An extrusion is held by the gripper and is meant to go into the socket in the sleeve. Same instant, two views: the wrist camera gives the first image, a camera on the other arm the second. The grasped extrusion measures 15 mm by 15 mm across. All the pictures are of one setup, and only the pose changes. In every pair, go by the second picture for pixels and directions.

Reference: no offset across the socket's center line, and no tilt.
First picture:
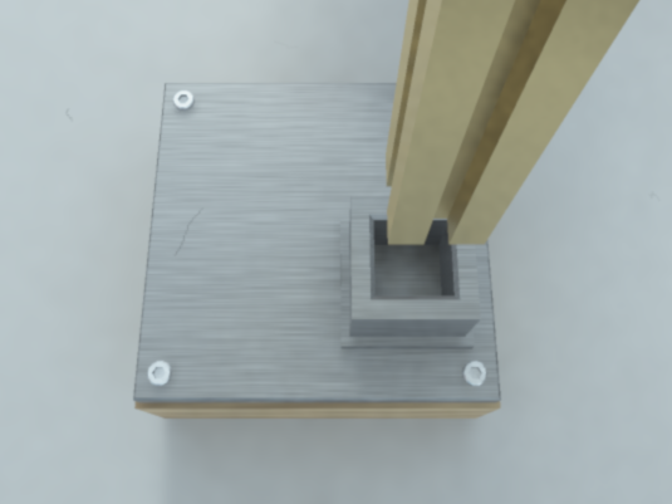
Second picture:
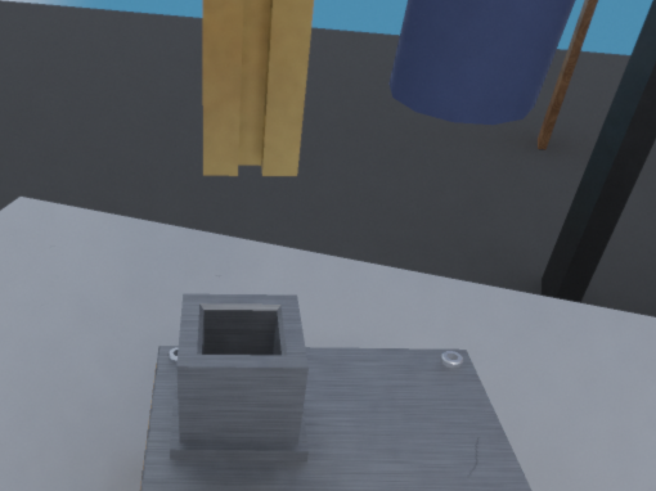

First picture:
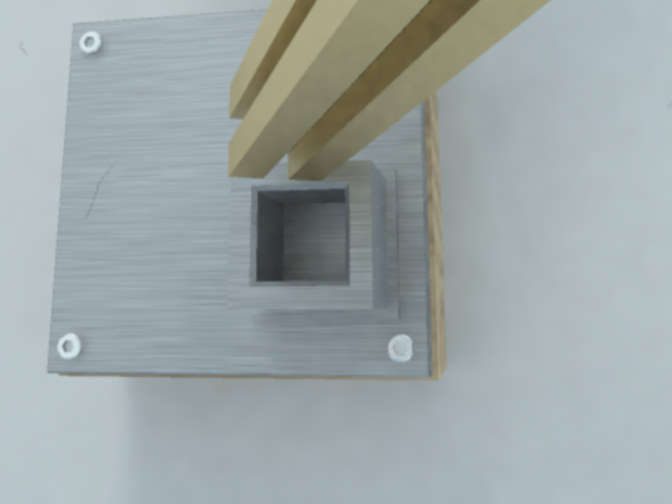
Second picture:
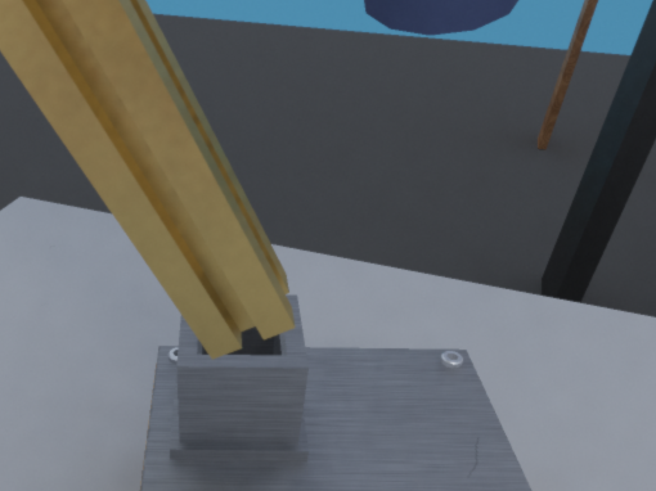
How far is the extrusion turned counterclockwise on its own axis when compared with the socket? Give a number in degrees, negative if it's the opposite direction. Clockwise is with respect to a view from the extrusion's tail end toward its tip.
1

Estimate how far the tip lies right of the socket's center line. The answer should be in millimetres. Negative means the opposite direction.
1.6
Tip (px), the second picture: (250, 315)

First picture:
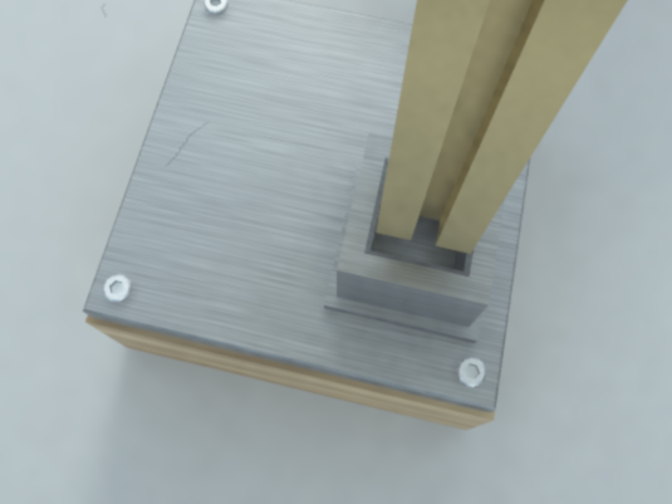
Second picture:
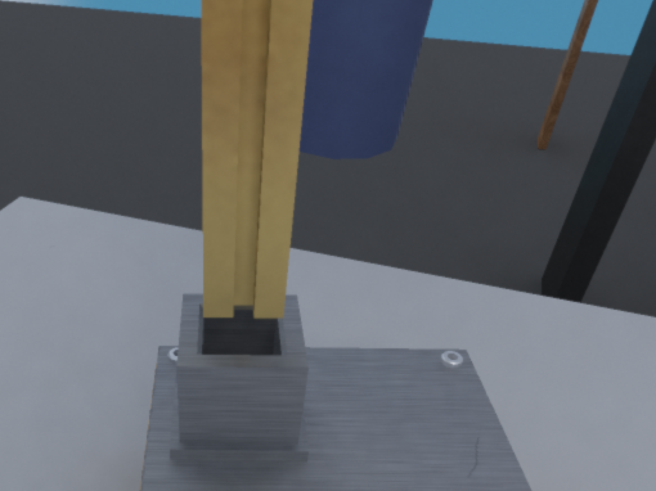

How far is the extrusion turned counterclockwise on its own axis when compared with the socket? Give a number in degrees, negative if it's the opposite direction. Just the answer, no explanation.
0
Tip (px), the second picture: (242, 295)

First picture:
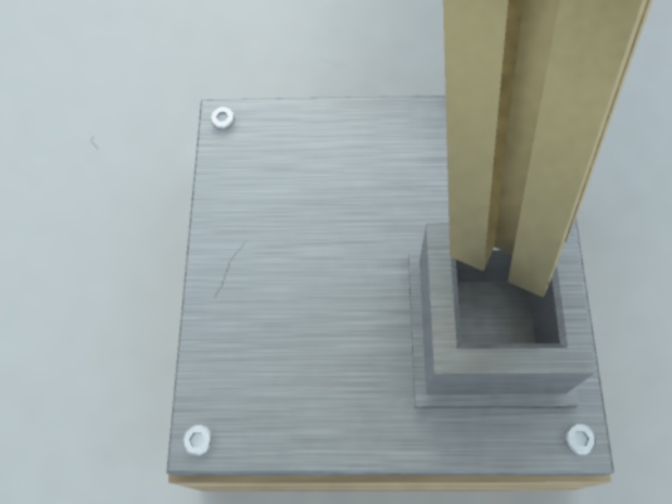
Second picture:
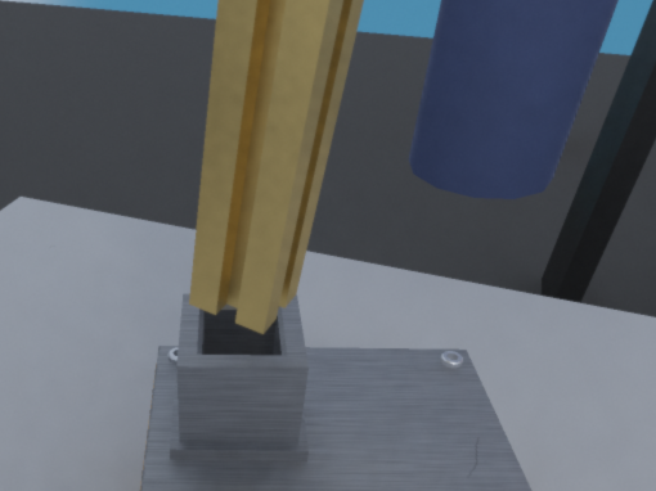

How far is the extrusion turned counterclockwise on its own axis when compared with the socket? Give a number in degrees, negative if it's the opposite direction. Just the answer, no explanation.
-28

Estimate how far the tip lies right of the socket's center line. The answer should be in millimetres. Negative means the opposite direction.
0.3
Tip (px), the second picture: (243, 299)

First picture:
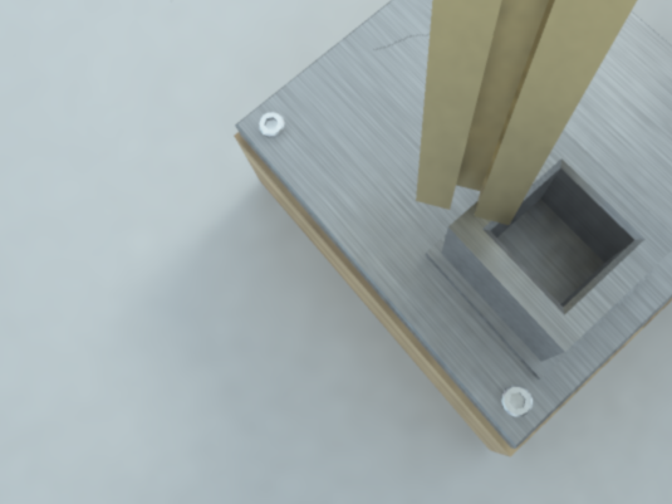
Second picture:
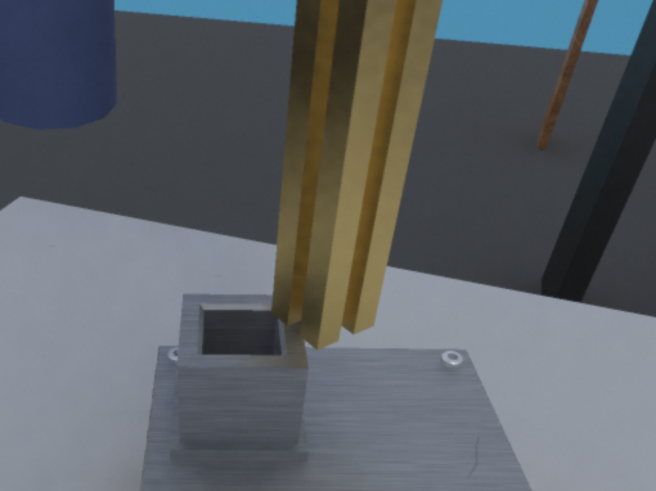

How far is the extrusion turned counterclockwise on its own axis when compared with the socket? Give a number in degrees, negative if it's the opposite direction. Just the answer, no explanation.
33

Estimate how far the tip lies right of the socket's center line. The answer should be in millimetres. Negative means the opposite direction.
16.3
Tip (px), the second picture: (321, 319)

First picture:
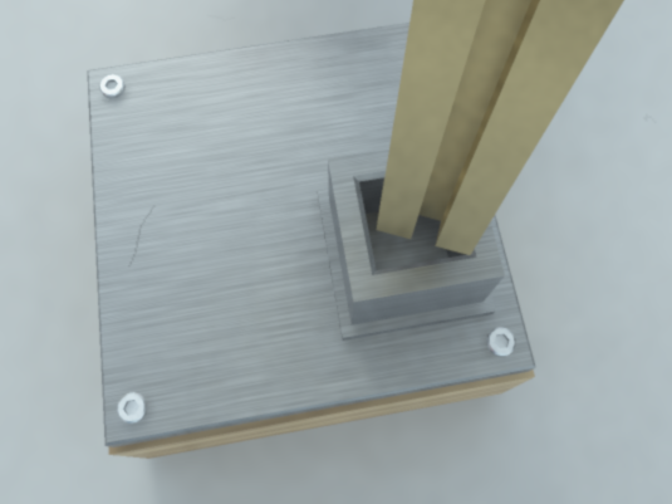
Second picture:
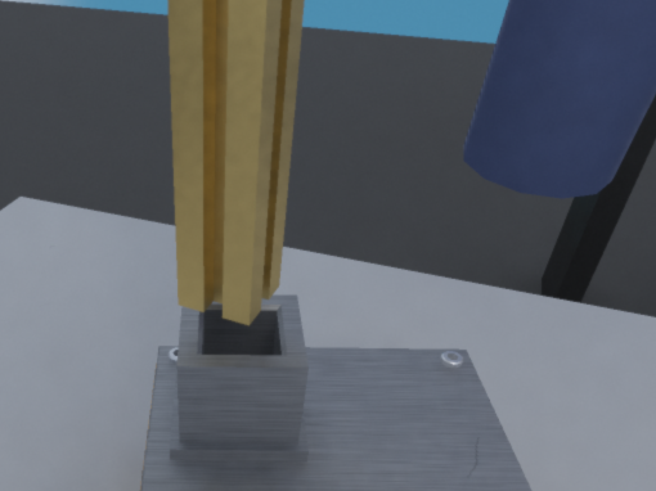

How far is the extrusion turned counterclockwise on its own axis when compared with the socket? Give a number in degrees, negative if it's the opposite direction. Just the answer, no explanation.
-26

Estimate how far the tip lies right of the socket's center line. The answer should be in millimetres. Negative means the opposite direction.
-2.5
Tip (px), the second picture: (229, 295)
